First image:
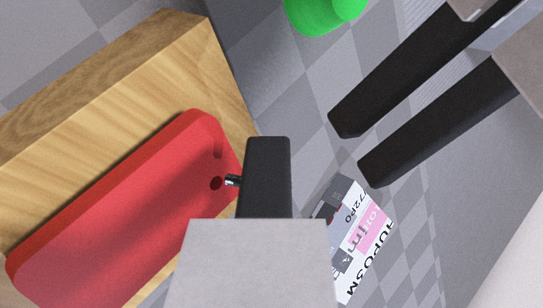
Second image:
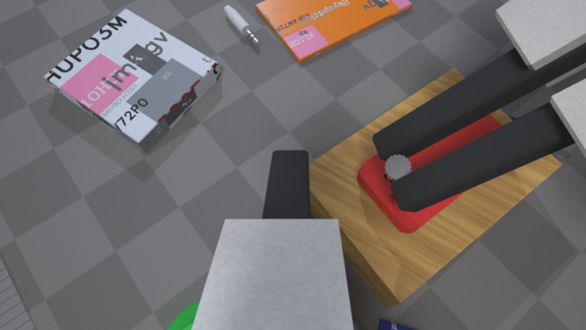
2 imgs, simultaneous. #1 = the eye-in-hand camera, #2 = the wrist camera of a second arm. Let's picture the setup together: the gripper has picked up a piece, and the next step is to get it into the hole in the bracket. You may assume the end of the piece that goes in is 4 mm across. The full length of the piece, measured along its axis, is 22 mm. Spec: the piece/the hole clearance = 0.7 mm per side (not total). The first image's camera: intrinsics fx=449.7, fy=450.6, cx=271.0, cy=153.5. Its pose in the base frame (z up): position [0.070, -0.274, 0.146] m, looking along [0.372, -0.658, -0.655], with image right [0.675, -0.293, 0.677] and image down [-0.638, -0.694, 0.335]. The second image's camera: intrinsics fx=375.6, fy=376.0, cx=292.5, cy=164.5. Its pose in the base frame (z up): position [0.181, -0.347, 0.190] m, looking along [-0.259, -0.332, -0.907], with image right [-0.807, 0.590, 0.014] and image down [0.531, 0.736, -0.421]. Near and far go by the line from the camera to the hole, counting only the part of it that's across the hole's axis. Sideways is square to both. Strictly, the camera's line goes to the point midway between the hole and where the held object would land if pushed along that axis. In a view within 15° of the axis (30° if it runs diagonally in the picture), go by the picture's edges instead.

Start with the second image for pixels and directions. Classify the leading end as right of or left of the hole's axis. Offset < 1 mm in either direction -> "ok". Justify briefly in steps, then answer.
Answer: Leading end at (392, 178), hole at (390, 175)
Gap along the axis ≈ 4.7 mm
Pushed straight in, it lands at (389, 182)
Its miss has a component of 1.6 px left
Scale that way ≈ 2.29 px/mm
Offset = 1.6 / 2.29 = 0.7 mm
So: ok
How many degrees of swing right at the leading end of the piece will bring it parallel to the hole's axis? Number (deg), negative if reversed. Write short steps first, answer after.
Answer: Leading end at (392, 178)
20 mm back along its center line: (397, 168)
If it were straight, that would be at (405, 157)
The difference has a component of 8.9 px left
At about 2.67 px/mm, that's 8.9 / 2.67 = 3.3 mm
Its rear end leans asin(3.3 / 20) = 9° that way, so its leading end points right
So: -9
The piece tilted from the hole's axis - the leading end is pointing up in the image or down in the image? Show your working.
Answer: Leading end at (392, 178)
20 mm back along its center line: (397, 168)
If it were straight, that would be at (405, 157)
The difference has a component of 9.7 px down in the image
At about 2.45 px/mm, that's 9.7 / 2.45 = 4.0 mm
Its rear end leans asin(4.0 / 20) = 12° that way, so its leading end points up in the image
So: up
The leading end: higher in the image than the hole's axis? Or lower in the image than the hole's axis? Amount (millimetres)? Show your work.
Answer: Leading end at (392, 178), hole at (390, 175)
Gap along the axis ≈ 4.7 mm
Pushed straight in, it lands at (389, 182)
Its miss has a component of 7.0 px down in the image
Scale that way ≈ 2.14 px/mm
Offset = 7.0 / 2.14 = 3.3 mm
So: 3.3 mm lower
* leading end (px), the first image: (227, 179)
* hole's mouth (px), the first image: (216, 183)
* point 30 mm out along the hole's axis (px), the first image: (278, 222)
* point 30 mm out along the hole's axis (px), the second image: (410, 143)
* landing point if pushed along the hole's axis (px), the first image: (219, 173)
